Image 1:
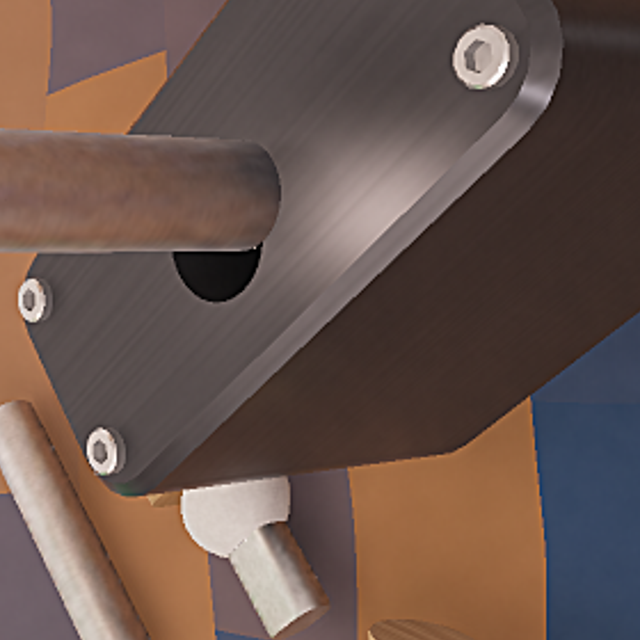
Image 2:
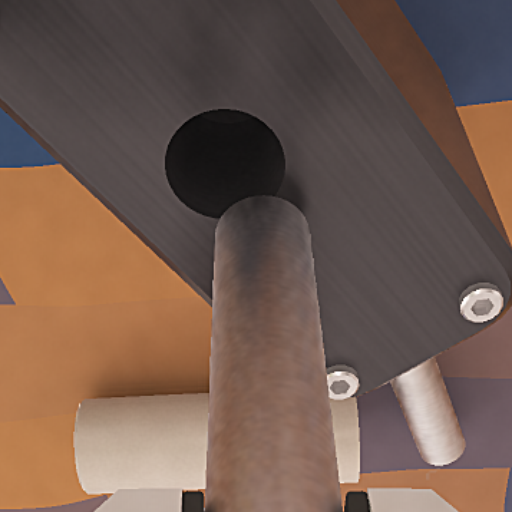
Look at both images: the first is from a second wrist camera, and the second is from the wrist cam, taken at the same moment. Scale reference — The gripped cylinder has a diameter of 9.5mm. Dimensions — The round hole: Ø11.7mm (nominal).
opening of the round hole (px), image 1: (215, 238)
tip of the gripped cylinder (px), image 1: (240, 195)
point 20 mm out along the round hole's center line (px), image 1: (37, 238)
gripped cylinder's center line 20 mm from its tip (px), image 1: (48, 191)
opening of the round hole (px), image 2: (225, 166)
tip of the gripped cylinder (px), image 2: (262, 238)
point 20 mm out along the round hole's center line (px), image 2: (221, 291)
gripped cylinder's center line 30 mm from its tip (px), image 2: (271, 454)
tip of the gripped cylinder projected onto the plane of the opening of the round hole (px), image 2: (261, 221)
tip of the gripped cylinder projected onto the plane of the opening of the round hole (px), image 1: (265, 196)
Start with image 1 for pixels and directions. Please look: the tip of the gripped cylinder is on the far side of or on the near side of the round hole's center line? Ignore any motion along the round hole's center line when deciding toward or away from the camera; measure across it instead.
near side
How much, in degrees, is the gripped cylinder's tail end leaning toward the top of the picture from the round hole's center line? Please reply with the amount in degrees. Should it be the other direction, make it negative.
0.1
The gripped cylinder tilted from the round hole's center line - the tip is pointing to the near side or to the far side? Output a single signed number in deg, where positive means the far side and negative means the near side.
-1.8
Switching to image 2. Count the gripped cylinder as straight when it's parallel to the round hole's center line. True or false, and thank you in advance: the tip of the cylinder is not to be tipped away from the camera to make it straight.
True
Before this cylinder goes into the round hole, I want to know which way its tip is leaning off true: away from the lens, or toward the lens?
Away from the lens
